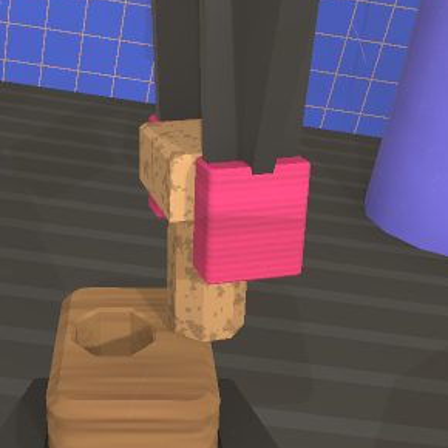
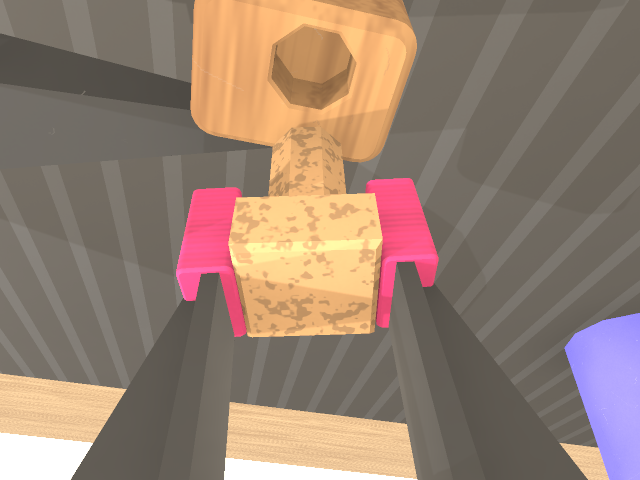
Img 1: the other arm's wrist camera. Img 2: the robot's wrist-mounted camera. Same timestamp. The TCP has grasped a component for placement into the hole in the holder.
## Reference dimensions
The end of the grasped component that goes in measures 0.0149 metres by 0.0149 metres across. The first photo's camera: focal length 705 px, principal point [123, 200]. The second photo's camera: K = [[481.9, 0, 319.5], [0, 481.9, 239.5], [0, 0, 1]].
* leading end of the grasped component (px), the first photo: [204, 321]
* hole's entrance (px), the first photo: [114, 330]
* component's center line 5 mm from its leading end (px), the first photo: [205, 300]
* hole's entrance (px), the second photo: [313, 72]
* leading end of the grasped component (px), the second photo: [307, 156]
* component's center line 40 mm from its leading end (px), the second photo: [308, 292]
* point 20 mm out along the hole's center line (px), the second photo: [310, 122]
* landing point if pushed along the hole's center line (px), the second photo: [307, 155]
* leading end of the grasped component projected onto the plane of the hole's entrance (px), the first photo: [204, 323]
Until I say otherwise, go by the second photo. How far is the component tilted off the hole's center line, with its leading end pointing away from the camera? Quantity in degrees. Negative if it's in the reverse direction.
0
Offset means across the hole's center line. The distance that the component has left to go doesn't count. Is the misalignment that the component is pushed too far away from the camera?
Yes
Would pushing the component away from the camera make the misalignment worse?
Yes
